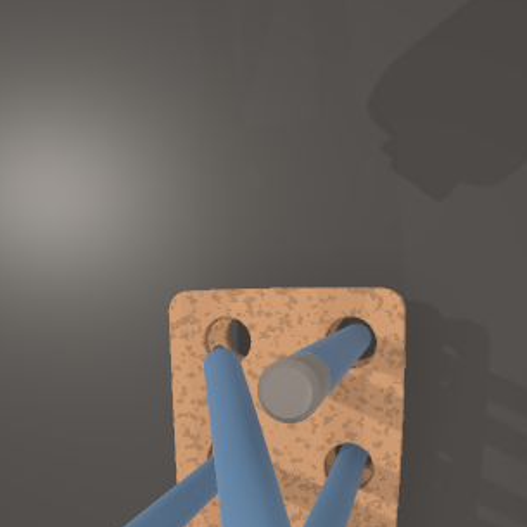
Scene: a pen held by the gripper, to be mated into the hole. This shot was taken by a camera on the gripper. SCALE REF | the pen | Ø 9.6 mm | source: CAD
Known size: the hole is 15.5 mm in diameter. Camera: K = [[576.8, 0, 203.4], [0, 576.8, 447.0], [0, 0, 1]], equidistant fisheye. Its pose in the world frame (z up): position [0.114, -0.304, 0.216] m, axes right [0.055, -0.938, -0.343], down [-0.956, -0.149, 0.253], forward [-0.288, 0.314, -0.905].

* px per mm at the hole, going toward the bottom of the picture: 3.1
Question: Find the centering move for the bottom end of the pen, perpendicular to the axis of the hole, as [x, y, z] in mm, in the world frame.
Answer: [-0.6, 2.0, 0.0]
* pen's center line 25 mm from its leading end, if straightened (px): (185, 353)
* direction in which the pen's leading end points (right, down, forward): [-0.04, -0.44, 0.90]
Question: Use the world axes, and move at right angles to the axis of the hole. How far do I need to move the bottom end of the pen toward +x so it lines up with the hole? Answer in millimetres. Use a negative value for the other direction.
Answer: -0.6
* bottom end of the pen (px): (217, 344)
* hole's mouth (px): (227, 341)
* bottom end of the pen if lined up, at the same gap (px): (210, 345)
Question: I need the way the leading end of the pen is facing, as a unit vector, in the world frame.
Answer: [0.16, 0.38, -0.91]
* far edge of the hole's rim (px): (204, 347)
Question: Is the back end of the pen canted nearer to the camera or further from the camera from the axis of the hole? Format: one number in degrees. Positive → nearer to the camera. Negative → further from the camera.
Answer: 19
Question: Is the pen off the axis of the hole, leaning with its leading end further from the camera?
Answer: yes
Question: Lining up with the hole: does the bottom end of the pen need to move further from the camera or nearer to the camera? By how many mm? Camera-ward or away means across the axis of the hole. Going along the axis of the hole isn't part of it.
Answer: further, 2.1 mm
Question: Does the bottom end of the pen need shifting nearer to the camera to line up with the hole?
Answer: no
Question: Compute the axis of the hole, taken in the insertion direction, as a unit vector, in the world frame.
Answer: [0.00, 0.00, -1.00]
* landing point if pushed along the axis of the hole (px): (233, 340)
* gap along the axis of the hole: 15.3 mm
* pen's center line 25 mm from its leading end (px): (223, 371)
